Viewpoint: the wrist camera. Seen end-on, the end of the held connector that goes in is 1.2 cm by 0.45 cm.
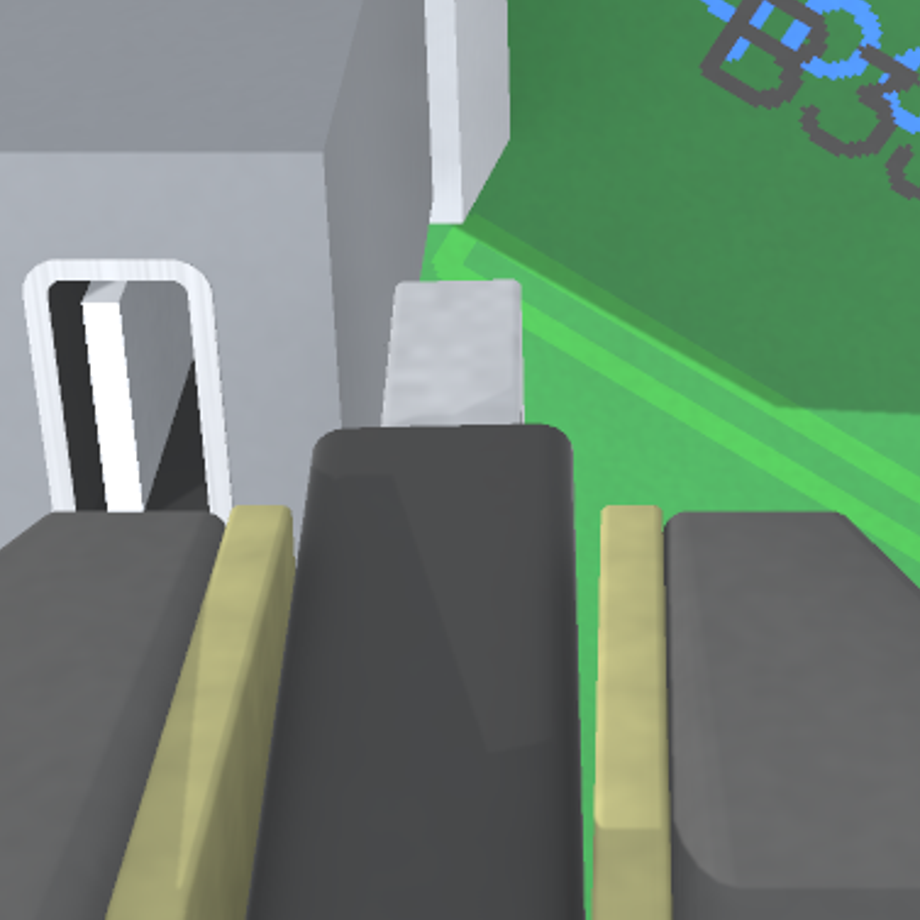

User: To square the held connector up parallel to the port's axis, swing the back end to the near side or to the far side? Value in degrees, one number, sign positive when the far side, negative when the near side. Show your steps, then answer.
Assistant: Tip at (463, 413)
20 mm back along its center line: (443, 836)
If it were straight, that would be at (415, 825)
The difference has a component of 5.7 px to the far side
At about 26.12 px/mm, that's 5.7 / 26.12 = 0.2 mm
Its back end leans asin(0.2 / 20) = 1° that way, so its tip points to the near side
Answer: -1

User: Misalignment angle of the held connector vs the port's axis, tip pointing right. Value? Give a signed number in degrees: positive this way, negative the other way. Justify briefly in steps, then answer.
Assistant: Tip at (463, 413)
20 mm back along its center line: (443, 836)
If it were straight, that would be at (415, 825)
The difference has a component of 30.4 px right
At about 34.55 px/mm, that's 30.4 / 34.55 = 0.9 mm
Its back end leans asin(0.9 / 20) = 3° that way, so its tip points left
Answer: -3

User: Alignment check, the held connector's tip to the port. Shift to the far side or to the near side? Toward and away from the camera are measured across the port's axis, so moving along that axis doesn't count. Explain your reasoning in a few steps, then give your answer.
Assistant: Tip at (463, 413), port at (132, 423)
Gap along the axis ≈ 0.4 mm
Pushed straight in, it lands at (464, 407)
Its miss has a component of 82.9 px to the near side
Scale that way ≈ 22.05 px/mm
Offset = 82.9 / 22.05 = 3.8 mm
Answer: Far side

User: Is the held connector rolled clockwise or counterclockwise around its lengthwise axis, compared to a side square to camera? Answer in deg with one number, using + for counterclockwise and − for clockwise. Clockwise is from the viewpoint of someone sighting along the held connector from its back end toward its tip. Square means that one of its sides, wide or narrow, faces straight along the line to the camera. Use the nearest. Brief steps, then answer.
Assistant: Across its tip, its midline runs from (402, 414) to (524, 411)
Square to the camera, that would run from (402, 411) to (524, 415)
So it's rolled about 4° counterclockwise
Answer: 4
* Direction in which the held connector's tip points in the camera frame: [-0.04, -0.44, 0.90]
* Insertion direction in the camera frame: [0.00, -0.42, 0.91]
